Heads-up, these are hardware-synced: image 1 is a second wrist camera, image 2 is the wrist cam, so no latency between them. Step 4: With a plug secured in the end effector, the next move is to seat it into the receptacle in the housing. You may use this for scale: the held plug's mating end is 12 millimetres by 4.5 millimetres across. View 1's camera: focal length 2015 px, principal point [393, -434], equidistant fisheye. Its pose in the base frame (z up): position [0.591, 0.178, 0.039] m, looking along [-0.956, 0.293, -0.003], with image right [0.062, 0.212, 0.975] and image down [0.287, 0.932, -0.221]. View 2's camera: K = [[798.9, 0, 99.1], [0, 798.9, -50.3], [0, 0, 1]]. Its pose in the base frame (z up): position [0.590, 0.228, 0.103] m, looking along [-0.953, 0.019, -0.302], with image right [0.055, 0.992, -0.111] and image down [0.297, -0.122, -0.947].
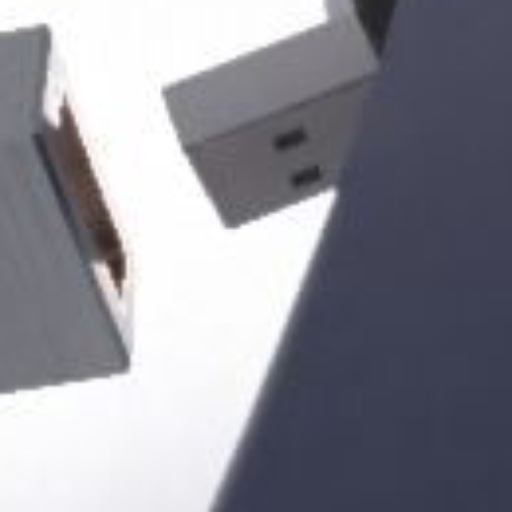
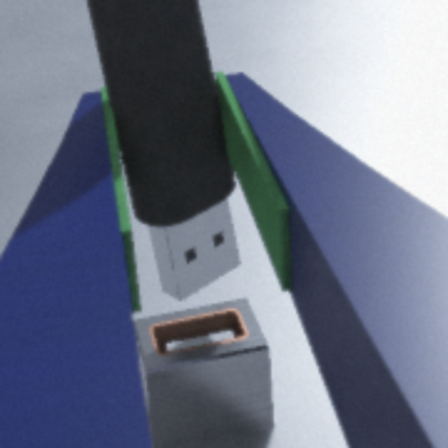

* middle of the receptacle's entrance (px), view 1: [92, 199]
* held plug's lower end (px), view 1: [192, 163]
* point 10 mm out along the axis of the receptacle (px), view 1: [268, 165]
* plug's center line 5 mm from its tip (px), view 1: [273, 130]
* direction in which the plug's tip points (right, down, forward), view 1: [-0.92, 0.36, -0.15]
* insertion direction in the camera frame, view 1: [-0.98, 0.22, 0.00]
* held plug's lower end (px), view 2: [202, 278]
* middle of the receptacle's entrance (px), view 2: [198, 331]
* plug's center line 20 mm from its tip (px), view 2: [175, 150]
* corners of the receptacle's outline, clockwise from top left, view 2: [151, 327], [235, 310], [246, 336], [159, 354]
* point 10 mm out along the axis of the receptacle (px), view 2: [193, 274]
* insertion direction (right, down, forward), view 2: [0.11, 0.95, 0.30]
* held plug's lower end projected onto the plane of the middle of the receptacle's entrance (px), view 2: [204, 306]
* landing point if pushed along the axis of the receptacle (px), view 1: [106, 179]
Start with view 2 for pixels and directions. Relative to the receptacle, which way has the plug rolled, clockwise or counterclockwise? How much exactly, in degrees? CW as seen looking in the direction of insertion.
26° counterclockwise
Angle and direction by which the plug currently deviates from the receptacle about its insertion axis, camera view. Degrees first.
26° counterclockwise
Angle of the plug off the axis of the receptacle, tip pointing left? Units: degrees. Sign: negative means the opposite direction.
-7
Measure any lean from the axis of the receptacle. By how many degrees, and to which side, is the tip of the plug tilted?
7° to the right
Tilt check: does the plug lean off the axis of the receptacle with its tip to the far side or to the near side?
near side
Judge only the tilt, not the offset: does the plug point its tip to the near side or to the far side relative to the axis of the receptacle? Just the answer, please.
near side
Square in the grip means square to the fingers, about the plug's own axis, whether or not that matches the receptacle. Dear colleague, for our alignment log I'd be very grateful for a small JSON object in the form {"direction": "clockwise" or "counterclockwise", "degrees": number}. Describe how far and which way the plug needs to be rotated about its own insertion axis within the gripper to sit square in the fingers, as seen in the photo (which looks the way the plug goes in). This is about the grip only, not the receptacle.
{"direction": "clockwise", "degrees": 30}
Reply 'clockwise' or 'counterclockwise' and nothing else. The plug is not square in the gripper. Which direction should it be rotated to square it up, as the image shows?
clockwise
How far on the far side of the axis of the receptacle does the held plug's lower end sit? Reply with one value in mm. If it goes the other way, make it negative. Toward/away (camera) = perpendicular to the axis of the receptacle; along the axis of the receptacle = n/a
4.7
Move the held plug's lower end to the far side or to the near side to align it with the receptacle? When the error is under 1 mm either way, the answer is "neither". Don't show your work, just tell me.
near side
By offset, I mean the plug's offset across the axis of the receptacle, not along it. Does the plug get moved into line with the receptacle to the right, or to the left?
left
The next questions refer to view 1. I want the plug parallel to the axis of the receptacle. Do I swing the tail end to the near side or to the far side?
near side
